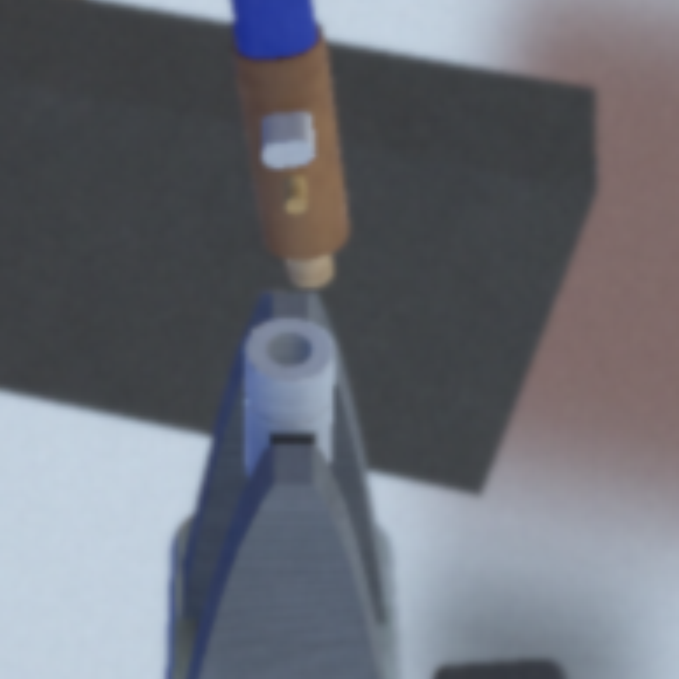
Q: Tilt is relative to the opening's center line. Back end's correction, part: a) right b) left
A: a
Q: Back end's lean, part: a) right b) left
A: b
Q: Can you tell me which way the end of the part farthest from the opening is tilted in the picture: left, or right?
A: Left
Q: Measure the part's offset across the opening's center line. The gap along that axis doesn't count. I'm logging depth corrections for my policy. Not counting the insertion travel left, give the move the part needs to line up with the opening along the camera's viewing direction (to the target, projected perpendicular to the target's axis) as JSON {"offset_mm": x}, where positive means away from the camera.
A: {"offset_mm": 2.6}
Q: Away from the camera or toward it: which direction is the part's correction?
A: Away from the camera.
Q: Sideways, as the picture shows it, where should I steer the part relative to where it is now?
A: Further left
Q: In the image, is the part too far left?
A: No
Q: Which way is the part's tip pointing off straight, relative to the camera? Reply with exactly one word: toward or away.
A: toward
